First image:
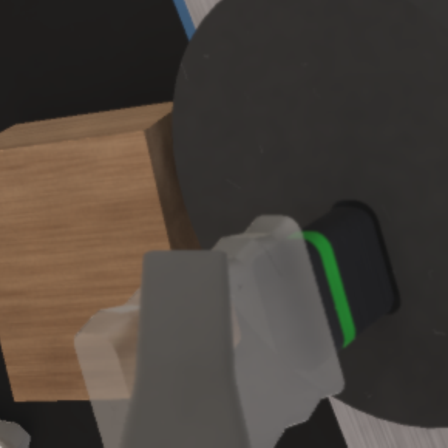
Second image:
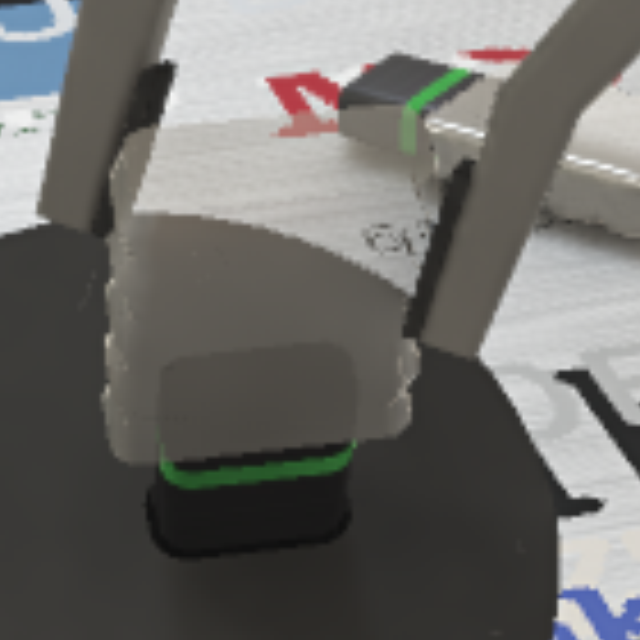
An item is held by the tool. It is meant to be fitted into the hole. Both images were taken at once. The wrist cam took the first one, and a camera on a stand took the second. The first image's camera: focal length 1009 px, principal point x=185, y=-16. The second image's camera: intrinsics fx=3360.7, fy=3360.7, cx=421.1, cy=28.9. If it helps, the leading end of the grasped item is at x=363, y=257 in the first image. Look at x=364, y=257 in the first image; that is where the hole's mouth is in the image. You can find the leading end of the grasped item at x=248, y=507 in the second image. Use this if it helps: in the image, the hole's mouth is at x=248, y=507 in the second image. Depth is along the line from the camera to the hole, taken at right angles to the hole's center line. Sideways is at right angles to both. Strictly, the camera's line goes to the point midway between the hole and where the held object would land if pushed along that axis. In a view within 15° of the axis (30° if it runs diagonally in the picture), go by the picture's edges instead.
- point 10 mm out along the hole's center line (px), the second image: x=254, y=445
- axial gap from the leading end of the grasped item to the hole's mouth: 0.02 cm

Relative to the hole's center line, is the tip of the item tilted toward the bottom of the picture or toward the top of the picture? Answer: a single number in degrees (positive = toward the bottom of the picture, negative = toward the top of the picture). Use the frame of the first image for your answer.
0
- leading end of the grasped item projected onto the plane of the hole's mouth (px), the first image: x=364, y=257
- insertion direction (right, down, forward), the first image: [0.70, -0.23, 0.67]

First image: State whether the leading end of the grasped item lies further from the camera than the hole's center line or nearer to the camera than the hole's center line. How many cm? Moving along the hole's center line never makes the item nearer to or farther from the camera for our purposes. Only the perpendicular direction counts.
0.01 cm further

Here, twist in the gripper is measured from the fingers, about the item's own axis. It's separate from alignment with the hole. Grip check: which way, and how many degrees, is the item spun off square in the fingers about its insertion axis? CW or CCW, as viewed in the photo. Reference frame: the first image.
CCW 27°

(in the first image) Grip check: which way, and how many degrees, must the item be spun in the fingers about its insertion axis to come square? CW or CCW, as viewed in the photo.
CW 27°
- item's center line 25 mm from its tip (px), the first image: x=256, y=332
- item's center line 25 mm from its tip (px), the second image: x=263, y=345
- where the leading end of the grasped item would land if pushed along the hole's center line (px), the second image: x=248, y=509
